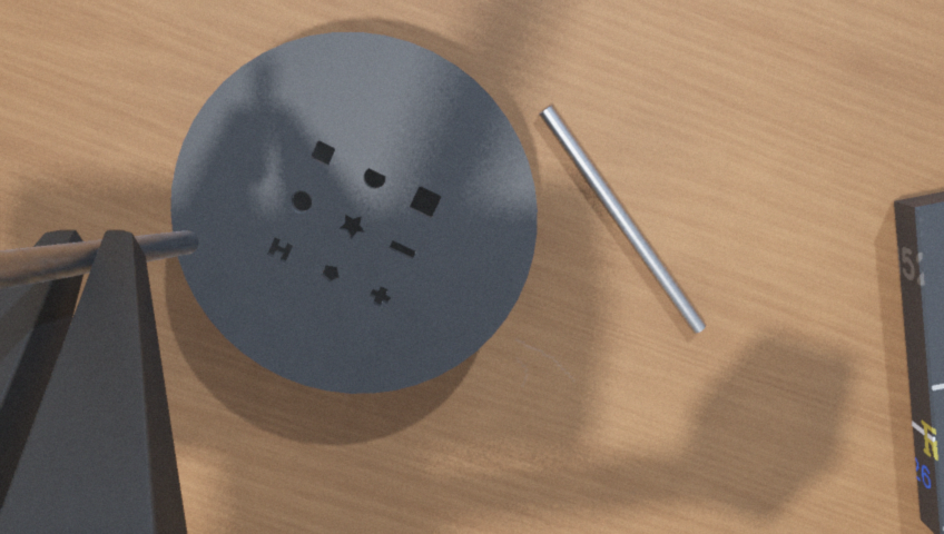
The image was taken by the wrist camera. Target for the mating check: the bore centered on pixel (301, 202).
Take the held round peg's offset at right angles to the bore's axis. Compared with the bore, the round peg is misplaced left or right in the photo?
Left

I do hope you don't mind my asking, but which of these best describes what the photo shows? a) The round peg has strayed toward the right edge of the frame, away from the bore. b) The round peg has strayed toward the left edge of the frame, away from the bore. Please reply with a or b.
b

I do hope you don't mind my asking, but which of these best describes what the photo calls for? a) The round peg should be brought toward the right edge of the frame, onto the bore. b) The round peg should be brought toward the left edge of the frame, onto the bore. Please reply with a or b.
a

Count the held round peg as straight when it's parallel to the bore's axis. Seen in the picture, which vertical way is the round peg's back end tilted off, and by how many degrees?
Up, 8°

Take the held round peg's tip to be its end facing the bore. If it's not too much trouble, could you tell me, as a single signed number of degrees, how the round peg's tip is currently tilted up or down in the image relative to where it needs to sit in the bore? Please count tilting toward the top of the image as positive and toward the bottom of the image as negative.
-8°
